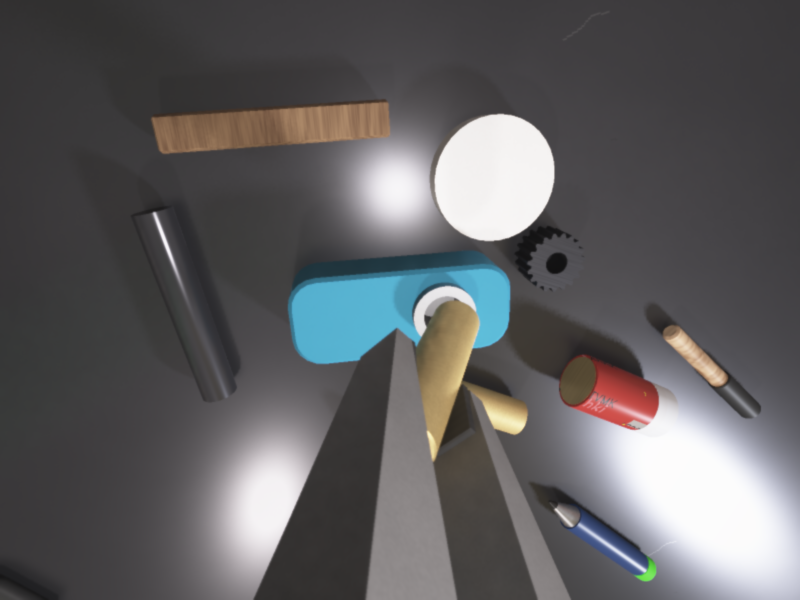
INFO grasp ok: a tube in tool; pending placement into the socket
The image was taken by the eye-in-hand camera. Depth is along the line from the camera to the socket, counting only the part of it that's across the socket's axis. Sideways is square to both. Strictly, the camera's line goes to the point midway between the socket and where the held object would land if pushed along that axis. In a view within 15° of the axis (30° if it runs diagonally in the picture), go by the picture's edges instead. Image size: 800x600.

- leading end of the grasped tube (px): (456, 321)
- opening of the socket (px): (445, 316)
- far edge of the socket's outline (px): (455, 333)
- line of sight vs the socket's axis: 26 degrees
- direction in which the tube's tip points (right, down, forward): [0.30, -0.43, 0.85]
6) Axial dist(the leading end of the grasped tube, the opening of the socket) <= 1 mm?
no
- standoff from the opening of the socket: 15.8 mm
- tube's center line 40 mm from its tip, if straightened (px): (490, 377)
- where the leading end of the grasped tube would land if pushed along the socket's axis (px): (446, 305)
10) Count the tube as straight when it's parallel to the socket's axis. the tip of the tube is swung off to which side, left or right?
right
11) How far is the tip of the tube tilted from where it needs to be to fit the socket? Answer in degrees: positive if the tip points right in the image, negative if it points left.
+25°
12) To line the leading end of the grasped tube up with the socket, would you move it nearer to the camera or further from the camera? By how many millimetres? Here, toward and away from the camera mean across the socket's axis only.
further, 4.0 mm
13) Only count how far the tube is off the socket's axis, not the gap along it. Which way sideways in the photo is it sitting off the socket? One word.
right
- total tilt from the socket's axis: 26 degrees
